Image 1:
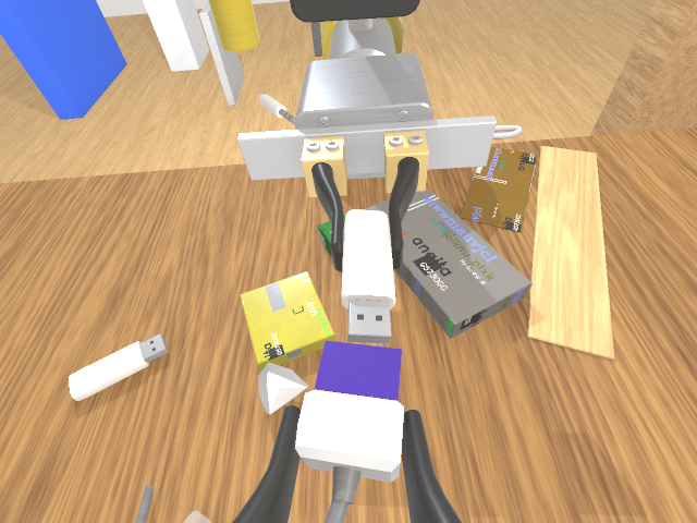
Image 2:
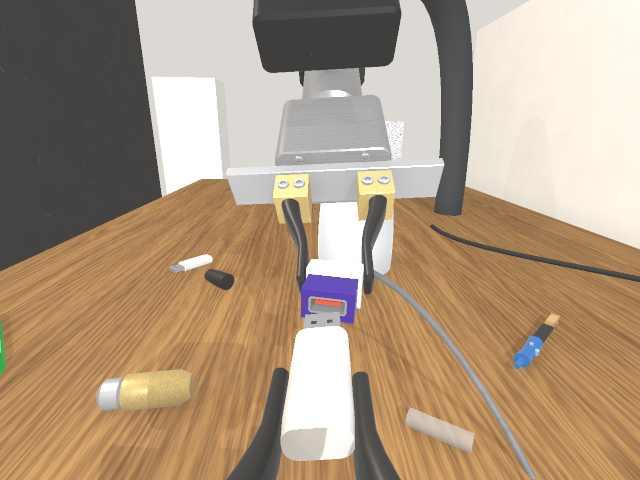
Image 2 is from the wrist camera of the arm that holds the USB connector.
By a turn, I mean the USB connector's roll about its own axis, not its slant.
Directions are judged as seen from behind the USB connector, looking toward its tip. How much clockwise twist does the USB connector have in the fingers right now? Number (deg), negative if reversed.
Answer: -9
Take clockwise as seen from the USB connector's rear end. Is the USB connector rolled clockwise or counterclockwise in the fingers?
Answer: Counterclockwise
